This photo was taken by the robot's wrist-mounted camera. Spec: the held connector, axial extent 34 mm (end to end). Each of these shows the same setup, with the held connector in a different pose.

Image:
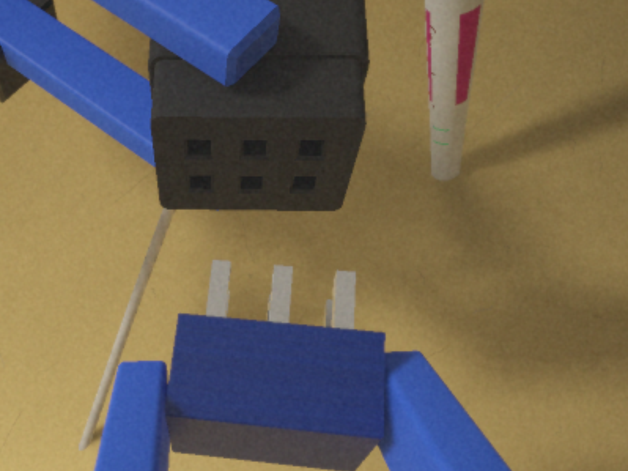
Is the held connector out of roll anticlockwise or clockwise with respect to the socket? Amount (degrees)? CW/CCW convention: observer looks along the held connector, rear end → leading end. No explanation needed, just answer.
0.0°
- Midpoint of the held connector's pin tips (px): [279, 285]
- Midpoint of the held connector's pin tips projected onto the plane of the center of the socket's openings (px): [278, 164]
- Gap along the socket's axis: 30.1 mm

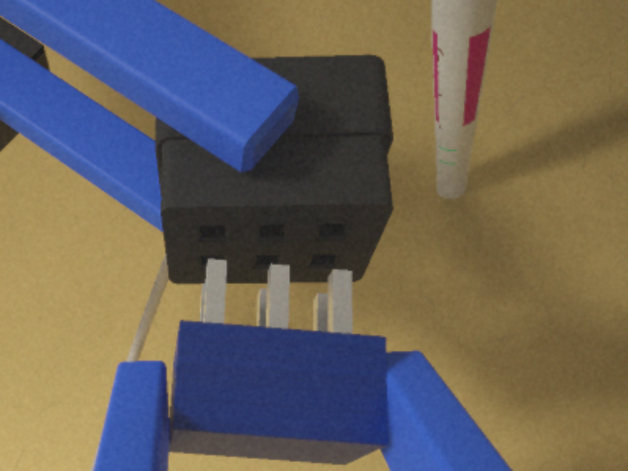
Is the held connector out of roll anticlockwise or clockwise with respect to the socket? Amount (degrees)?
Clockwise, 5.7°
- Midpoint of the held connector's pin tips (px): [272, 281]
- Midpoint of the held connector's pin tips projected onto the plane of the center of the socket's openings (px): [271, 242]
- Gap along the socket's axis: 8.8 mm
